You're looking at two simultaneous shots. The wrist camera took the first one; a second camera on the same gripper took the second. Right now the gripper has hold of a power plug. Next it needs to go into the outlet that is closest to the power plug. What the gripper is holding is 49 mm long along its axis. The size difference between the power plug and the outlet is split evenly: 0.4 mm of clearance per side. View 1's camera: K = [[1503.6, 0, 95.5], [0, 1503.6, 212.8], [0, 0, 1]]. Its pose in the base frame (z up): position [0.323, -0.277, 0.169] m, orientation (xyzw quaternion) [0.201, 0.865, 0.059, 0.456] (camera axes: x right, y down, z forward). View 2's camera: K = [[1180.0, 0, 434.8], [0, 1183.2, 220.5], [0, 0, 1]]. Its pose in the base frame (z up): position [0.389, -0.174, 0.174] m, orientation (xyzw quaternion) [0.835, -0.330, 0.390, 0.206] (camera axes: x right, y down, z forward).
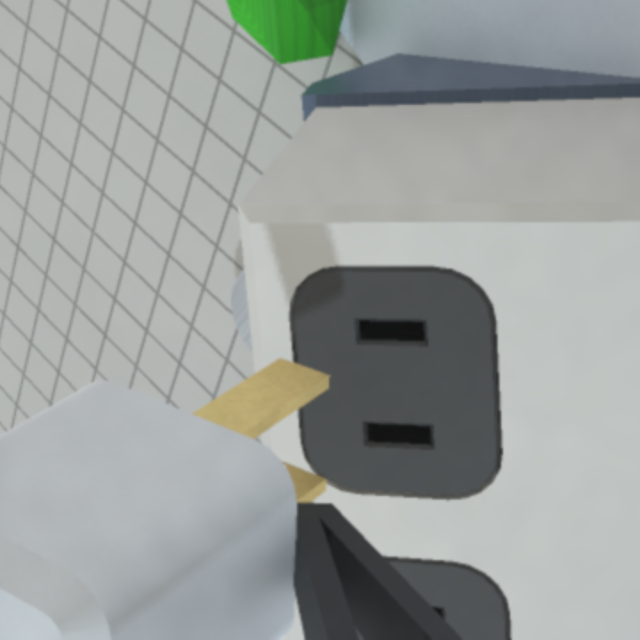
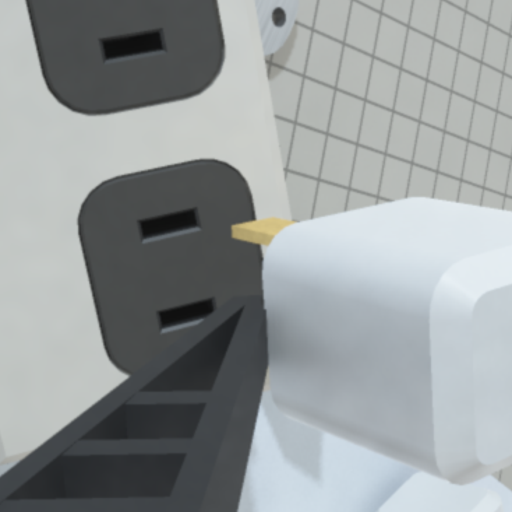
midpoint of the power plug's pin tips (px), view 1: [305, 423]
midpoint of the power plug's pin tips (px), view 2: [254, 275]
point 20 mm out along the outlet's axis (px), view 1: [361, 469]
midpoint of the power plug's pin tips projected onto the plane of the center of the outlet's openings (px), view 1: [324, 383]
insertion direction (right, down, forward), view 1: [0.34, -0.33, 0.88]
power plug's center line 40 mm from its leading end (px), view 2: [482, 337]
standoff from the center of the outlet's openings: 0.010 m

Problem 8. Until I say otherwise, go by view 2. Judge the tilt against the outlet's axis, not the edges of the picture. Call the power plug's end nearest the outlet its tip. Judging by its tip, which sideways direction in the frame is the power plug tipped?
Left

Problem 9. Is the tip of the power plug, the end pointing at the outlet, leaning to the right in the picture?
No
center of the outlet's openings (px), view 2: [178, 270]
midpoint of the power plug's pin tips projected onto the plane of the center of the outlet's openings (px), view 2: [237, 255]
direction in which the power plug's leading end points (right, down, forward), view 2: [-0.69, -0.13, 0.71]
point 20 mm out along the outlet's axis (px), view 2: [209, 316]
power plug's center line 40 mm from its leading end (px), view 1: [49, 601]

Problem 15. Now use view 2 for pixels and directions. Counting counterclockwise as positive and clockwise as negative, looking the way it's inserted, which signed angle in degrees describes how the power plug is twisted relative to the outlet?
-7°

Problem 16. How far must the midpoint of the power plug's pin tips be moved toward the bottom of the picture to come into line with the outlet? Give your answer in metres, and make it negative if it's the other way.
0.001

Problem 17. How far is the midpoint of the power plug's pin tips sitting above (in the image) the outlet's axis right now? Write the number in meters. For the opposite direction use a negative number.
0.001
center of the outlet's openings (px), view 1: [394, 384]

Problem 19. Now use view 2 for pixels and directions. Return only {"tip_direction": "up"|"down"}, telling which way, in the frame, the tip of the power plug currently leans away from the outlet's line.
{"tip_direction": "down"}

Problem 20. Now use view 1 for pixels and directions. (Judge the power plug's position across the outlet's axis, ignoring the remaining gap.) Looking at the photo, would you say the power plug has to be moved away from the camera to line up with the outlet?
No

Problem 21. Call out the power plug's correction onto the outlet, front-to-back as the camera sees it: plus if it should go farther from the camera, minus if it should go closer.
-4 mm
